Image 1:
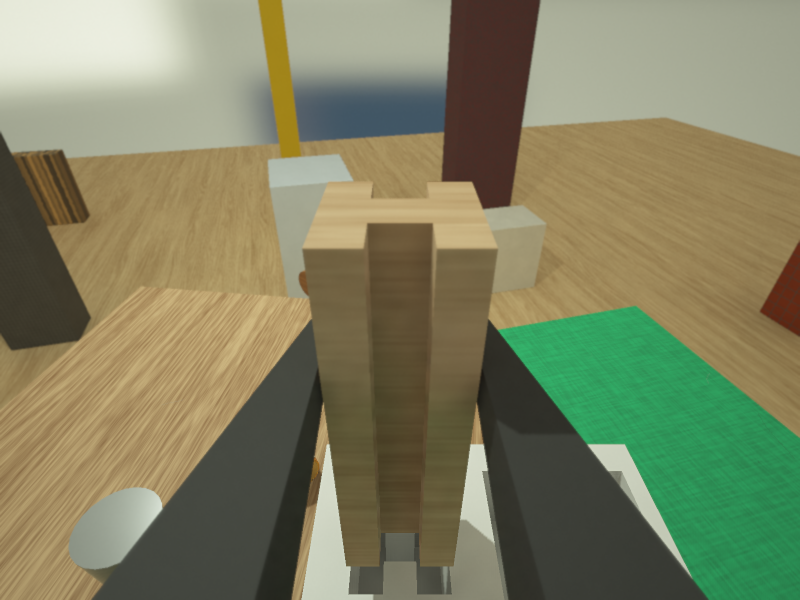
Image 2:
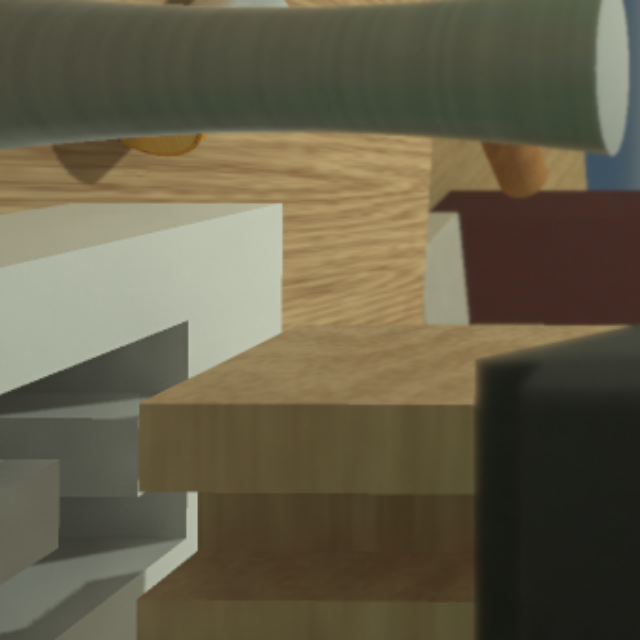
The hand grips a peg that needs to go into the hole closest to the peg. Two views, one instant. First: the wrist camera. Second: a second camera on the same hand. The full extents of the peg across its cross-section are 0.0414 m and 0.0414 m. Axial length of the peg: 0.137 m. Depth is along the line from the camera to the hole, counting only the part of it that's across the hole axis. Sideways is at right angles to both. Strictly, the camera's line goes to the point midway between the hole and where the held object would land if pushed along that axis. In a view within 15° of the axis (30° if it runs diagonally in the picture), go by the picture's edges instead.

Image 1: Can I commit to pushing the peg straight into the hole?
Yes. It's lined up and straight, so push it straight in.

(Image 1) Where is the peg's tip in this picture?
[399, 514]

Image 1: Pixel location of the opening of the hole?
[400, 541]

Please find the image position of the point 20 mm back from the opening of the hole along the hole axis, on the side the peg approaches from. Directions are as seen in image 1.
[400, 517]

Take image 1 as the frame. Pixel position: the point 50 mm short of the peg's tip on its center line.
[399, 437]

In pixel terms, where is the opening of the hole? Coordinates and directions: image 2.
[100, 479]

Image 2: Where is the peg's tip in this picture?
[228, 479]

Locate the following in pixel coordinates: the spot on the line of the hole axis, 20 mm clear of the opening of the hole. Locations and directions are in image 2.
[215, 479]

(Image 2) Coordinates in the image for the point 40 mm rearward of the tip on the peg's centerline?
[460, 481]

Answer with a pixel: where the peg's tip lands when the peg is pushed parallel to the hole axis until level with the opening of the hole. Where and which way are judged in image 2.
[100, 479]

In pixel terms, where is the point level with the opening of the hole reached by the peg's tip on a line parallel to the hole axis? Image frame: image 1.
[399, 542]

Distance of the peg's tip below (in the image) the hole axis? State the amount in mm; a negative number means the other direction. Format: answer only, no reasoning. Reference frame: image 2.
0
